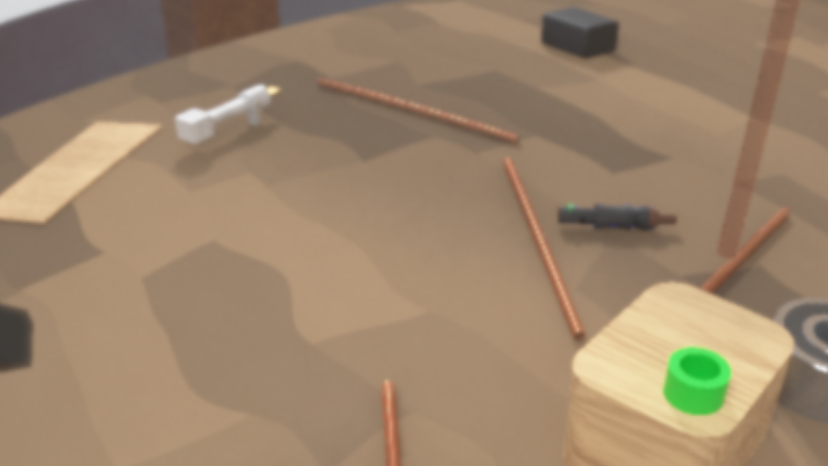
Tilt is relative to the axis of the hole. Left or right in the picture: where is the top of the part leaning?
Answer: Right
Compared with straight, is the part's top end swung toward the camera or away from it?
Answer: The top end is swung toward the camera.
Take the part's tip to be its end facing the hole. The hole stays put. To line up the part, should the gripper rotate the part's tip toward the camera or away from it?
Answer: Rotate the tip 3° toward the camera.
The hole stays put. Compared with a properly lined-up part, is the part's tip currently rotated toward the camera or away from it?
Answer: The tip is rotated 3° away from the camera.
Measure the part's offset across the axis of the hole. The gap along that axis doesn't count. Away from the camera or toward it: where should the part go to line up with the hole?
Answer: Away from it
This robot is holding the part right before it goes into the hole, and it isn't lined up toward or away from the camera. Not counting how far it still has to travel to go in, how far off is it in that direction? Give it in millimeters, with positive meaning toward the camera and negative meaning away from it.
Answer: +4.9 mm
